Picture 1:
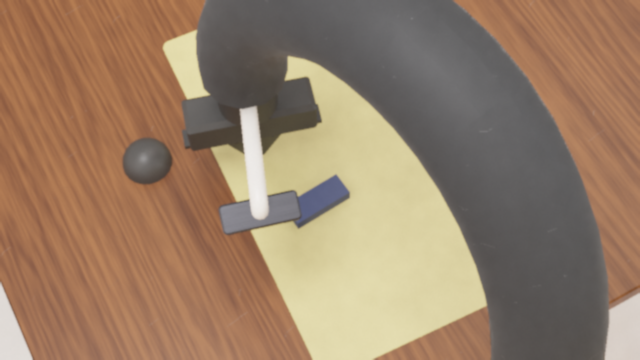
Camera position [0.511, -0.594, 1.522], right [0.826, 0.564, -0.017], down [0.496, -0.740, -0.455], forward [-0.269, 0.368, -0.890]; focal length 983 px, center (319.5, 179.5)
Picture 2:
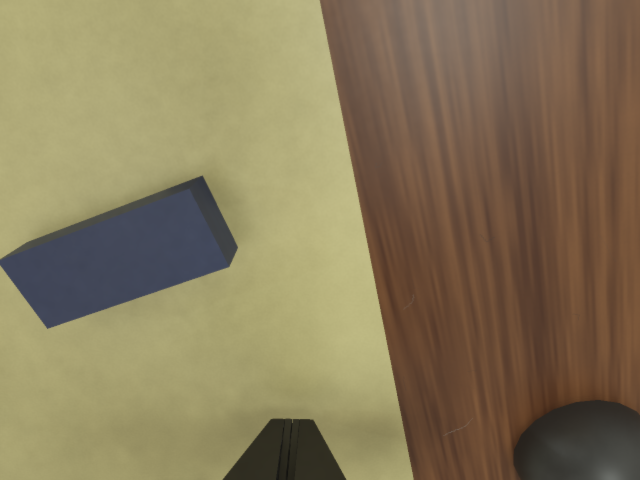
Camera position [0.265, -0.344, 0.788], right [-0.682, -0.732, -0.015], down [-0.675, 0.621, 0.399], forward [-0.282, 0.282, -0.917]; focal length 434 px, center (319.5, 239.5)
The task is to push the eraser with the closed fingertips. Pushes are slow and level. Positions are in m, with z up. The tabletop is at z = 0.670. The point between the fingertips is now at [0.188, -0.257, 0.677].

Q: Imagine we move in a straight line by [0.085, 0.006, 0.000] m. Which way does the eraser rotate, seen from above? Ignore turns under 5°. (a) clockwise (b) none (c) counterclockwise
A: a

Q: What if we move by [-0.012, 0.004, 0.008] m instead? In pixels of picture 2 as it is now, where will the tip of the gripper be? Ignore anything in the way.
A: [307, 469]

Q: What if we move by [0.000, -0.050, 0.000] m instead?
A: [408, 341]
